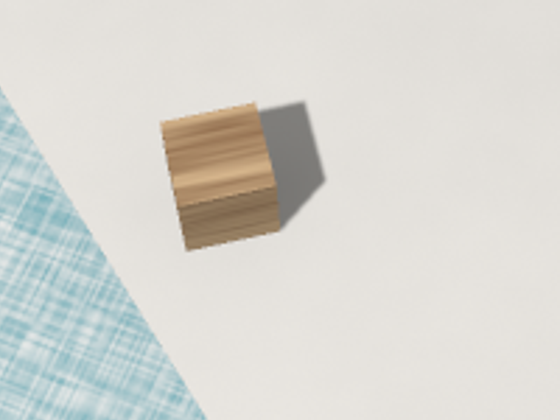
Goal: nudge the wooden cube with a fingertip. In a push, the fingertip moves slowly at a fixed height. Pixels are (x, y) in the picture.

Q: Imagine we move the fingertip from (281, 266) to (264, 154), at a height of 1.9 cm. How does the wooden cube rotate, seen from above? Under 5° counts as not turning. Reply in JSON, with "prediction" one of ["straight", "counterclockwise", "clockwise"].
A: {"prediction": "counterclockwise"}
